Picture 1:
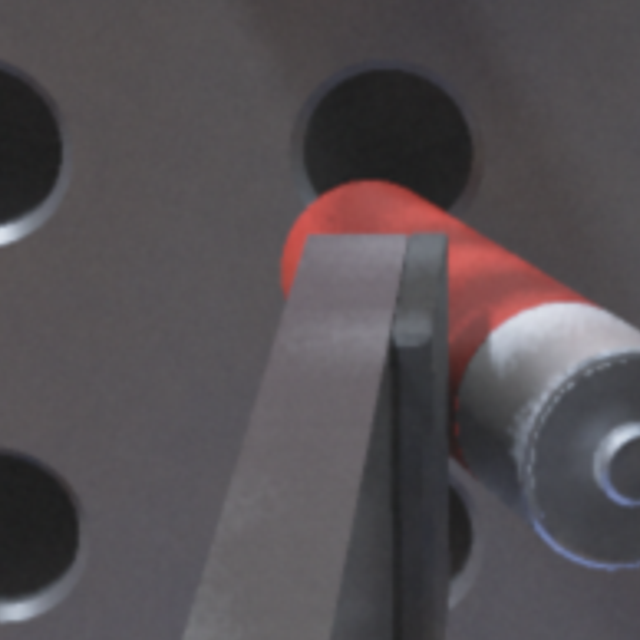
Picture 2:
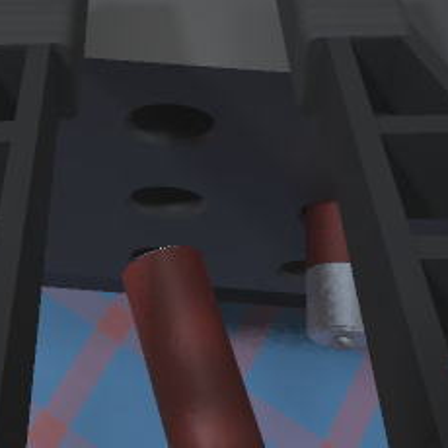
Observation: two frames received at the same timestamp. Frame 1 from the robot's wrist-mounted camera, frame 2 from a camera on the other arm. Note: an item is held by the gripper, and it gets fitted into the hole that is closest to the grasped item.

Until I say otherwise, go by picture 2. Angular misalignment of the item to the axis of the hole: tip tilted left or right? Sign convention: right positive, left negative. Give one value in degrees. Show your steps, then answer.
Tip at (161, 263)
20 mm back along its center line: (209, 424)
If it were straight, that would be at (148, 433)
The difference has a component of 60.1 px right
At about 8.69 px/mm, that's 60.1 / 8.69 = 6.9 mm
Its rear end leans asin(6.9 / 20) = 20° that way, so its tip points left
=> -20

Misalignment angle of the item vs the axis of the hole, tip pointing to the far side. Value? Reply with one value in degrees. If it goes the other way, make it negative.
4

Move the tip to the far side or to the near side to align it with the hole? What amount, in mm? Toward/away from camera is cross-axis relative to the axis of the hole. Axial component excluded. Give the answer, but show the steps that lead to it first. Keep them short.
Picture 2: tip at (161, 263), hole at (171, 126)
Picture 1: tip at (364, 266), hole at (387, 155)
Let g be the gap along the axis, d the offset away from picture 2's camera, and s the offset to the right in picture 2
s ≈ -0.1 mm
In picture 2 it looks 17.4 mm out along the axis: 0.9 g + 0.44 d = 17.4
In picture 1 it looks 6.8 mm out along the axis: 0.25 g + 0.93 d - 0.26 s = 6.8
Solving: g = 18.2 mm, d = 2.4 mm
=> Near side, 2.4 mm

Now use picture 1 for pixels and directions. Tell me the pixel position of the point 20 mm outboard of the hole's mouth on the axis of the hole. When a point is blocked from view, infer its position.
(364, 238)

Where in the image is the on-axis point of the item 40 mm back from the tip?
(598, 437)

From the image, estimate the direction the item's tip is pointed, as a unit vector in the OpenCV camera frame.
[-0.32, -0.21, 0.92]

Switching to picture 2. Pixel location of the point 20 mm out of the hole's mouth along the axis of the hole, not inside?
(161, 271)

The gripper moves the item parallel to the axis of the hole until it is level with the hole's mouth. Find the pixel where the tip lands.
(170, 133)

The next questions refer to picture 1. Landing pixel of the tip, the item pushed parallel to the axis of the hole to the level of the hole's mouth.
(385, 188)
